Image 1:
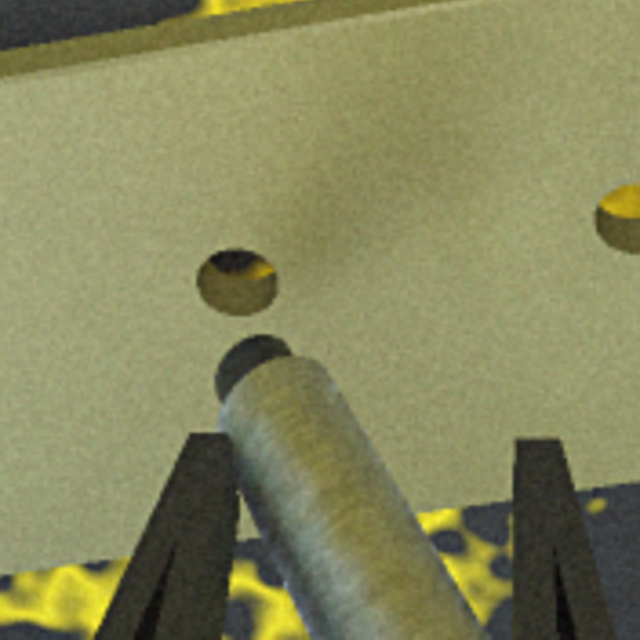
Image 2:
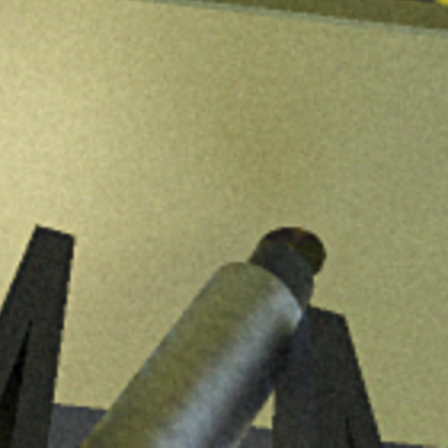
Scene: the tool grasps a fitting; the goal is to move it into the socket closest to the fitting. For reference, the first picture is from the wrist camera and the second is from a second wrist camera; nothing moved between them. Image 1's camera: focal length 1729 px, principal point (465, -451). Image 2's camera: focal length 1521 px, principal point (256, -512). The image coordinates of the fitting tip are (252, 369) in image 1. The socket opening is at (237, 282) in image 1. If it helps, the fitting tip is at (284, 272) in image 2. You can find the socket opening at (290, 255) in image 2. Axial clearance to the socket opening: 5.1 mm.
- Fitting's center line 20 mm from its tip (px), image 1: (365, 578)
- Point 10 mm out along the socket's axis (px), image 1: (216, 390)
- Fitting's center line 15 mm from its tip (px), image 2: (188, 407)
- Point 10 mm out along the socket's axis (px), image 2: (291, 356)
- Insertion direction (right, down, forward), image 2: [0.02, -0.31, 0.95]
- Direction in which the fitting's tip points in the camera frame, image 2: [0.47, -0.20, 0.86]
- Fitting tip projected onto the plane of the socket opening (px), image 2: (283, 223)
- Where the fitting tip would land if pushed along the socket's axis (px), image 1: (261, 316)
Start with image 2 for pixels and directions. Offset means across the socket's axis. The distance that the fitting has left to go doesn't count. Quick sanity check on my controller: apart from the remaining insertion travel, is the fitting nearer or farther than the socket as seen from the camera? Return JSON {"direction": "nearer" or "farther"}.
{"direction": "nearer"}
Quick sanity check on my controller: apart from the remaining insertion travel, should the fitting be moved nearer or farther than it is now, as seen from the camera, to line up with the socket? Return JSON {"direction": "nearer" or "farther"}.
{"direction": "farther"}
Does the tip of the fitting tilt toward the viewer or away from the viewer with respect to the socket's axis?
Away
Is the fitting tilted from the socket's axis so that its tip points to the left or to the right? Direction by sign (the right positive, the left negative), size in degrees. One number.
27
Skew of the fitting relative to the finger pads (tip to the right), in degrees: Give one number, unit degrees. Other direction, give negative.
27
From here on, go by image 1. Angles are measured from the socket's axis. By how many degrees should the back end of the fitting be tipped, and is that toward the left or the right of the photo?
26°, toward the left.
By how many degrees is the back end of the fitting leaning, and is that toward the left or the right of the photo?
26°, toward the right.
